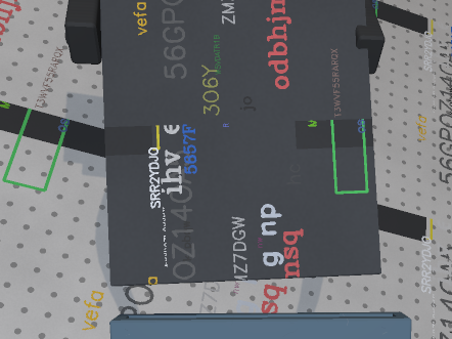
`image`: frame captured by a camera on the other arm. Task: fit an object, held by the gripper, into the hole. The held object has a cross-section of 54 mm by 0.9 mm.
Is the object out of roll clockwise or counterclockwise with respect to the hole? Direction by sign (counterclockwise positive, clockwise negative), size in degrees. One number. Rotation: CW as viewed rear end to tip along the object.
2

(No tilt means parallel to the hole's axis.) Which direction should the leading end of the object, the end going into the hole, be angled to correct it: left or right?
left

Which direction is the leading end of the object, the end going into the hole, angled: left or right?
right

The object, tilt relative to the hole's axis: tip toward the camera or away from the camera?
Toward

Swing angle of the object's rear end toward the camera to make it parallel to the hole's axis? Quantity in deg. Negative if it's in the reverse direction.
14

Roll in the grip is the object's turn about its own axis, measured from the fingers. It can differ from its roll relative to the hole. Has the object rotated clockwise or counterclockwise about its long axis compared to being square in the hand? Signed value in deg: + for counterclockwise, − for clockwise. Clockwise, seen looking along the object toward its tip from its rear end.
-6
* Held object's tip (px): [247, 280]
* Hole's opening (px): [261, 315]
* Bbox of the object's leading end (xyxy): [117, 274, 374, 286]
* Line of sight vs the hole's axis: 80 deg
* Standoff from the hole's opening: 8.0 mm
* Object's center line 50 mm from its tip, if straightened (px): [244, 7]
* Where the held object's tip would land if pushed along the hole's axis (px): [247, 319]
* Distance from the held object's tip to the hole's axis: 4.9 mm
